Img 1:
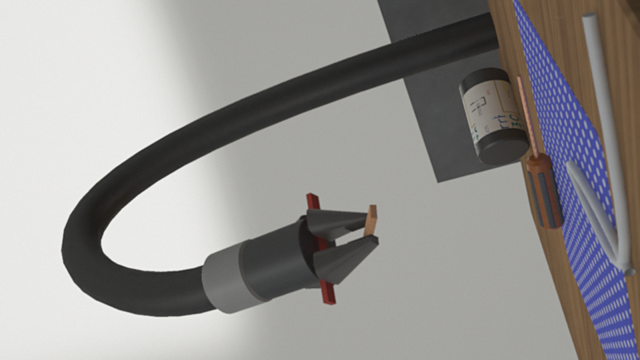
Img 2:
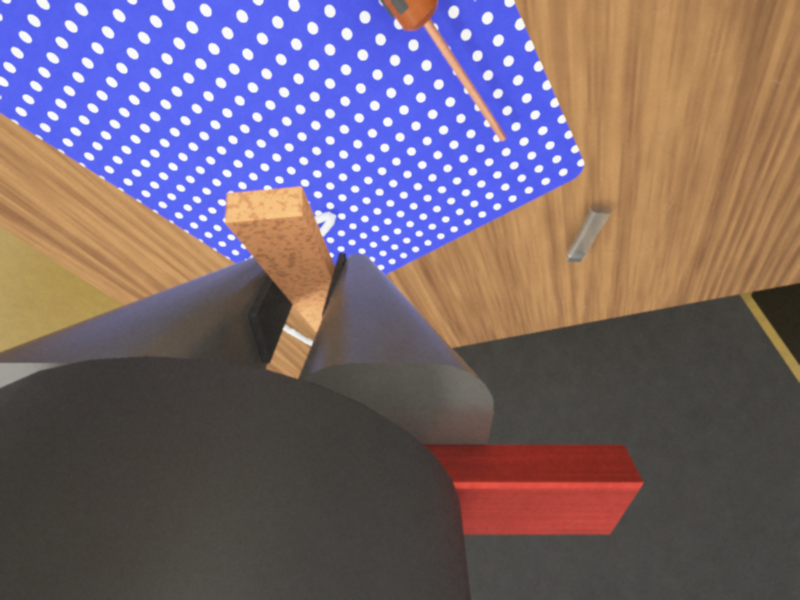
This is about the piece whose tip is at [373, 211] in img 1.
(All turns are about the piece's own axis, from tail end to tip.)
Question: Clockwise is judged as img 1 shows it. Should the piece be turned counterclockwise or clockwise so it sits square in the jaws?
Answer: counterclockwise

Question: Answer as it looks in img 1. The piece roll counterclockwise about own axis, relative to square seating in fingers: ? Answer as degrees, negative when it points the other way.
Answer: -6
